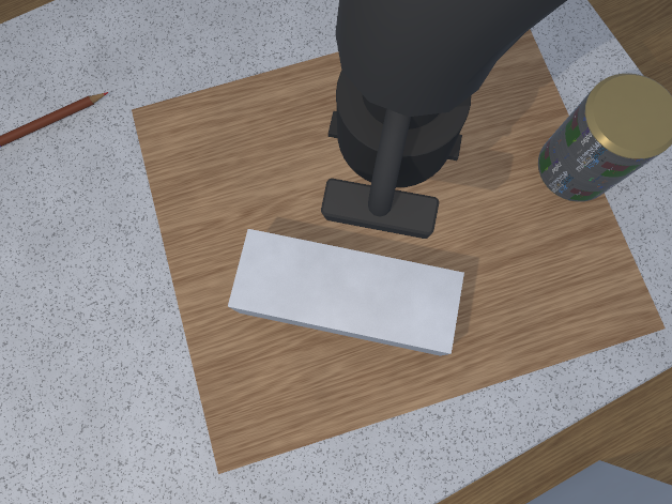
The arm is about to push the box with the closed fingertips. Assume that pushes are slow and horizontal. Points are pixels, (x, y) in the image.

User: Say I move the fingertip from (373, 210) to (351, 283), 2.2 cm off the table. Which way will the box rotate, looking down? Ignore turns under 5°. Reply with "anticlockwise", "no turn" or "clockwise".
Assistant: no turn
